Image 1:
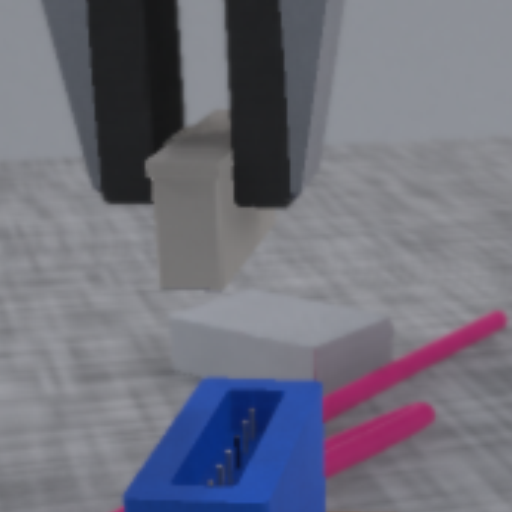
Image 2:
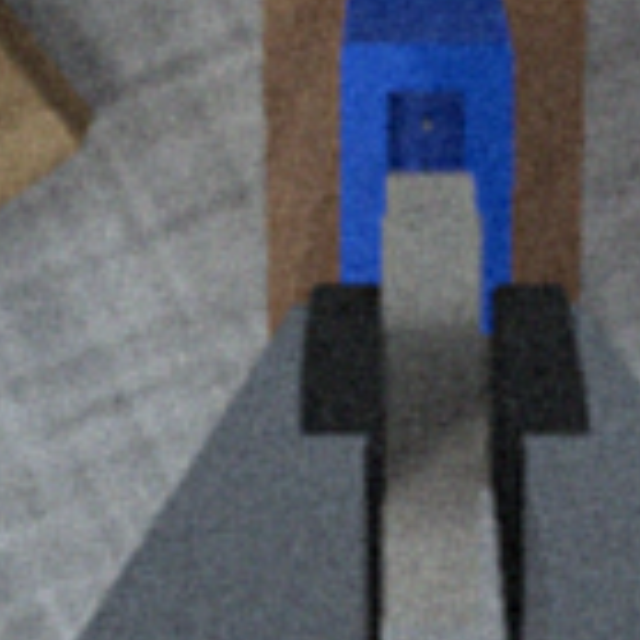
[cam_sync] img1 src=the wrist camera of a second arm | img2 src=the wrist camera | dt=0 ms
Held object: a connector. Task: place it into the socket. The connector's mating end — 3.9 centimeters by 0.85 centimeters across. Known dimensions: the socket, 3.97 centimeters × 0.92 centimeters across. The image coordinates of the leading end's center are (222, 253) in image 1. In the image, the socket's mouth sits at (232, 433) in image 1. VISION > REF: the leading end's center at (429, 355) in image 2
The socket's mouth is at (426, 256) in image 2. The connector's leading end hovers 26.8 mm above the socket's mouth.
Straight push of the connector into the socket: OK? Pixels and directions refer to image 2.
Yes. It's lined up and straight, so slide it straight in.
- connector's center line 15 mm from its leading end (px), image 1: (216, 144)
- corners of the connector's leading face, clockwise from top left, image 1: (221, 221), (277, 223), (224, 292), (157, 290)
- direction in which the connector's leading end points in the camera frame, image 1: [-0.02, 0.92, 0.39]
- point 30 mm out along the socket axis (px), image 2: (429, 369)
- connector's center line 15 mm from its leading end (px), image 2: (431, 423)
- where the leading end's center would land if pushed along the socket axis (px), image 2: (426, 256)
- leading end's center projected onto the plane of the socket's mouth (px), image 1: (232, 433)
